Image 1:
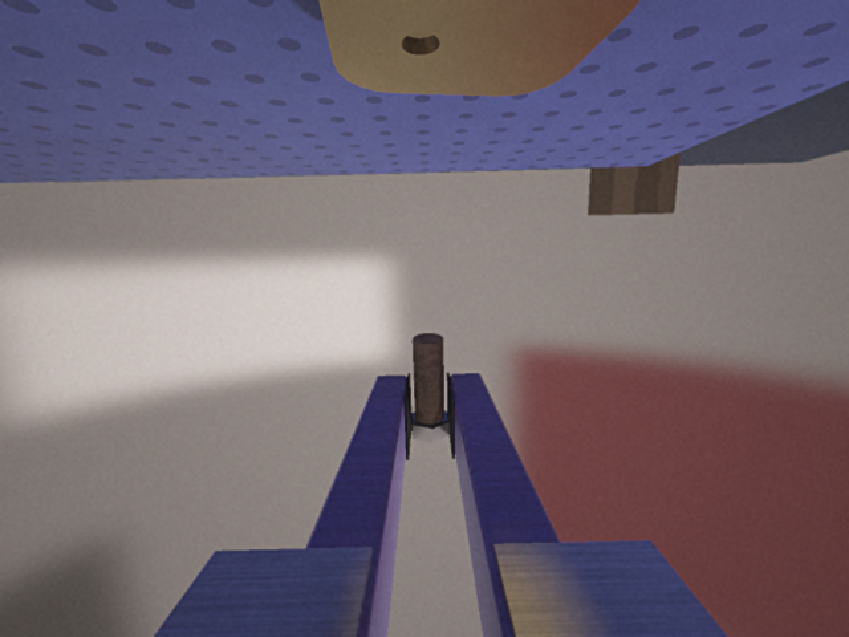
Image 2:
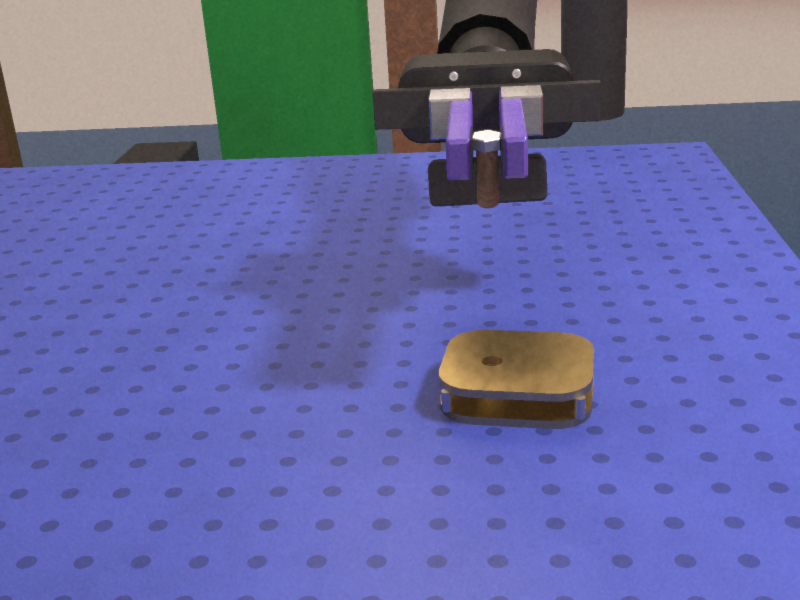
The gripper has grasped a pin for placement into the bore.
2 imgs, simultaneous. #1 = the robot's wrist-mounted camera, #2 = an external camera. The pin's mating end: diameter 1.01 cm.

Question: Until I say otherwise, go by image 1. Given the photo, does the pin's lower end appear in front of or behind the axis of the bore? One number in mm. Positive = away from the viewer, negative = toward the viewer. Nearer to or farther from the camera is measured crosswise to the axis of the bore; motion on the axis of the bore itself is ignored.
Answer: -1

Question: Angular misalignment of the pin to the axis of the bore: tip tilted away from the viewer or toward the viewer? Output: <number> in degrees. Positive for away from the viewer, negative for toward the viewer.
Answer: -5
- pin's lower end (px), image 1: (427, 337)
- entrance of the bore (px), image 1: (420, 44)
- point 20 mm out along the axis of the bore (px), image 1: (422, 123)
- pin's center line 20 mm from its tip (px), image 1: (429, 394)
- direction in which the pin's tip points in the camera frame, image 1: [-0.02, -0.96, -0.28]
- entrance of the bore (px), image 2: (491, 361)
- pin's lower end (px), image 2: (488, 204)
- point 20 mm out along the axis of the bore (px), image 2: (490, 325)
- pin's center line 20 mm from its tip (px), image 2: (487, 164)
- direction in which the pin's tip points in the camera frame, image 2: [0.07, 0.87, 0.49]
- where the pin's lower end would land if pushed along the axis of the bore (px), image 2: (491, 360)
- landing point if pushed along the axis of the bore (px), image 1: (420, 42)
